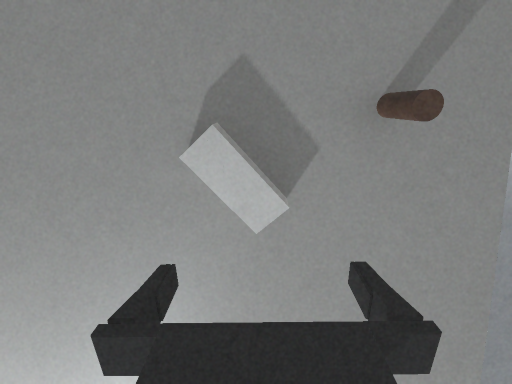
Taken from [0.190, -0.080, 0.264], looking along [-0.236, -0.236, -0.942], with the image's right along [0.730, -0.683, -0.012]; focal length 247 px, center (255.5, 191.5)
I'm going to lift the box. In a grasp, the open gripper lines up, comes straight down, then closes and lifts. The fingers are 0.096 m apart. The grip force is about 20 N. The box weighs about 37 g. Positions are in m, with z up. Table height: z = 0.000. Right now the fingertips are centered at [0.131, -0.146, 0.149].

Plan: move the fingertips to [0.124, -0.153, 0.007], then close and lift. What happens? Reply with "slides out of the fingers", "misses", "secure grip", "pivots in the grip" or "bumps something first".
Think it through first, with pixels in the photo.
Open fingertips: [217, 199] and [303, 197]
Their height above the table: 0.007 m
Way in: clear.
The fingers overlap it by 0.021 m from their tips.
Width at the pads: 0.064 m
Once gripped, the pads press on it about 15° from head-on.
Weight: about 37 g
Center of mass: [237, 179], 0.033 m horizontally from the middle of where it's gripped
The pads can hold that.
Answer: secure grip

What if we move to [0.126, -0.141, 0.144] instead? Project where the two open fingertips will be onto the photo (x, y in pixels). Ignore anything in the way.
[167, 267] and [333, 265]

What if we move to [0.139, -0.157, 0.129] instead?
[208, 257] and [358, 255]
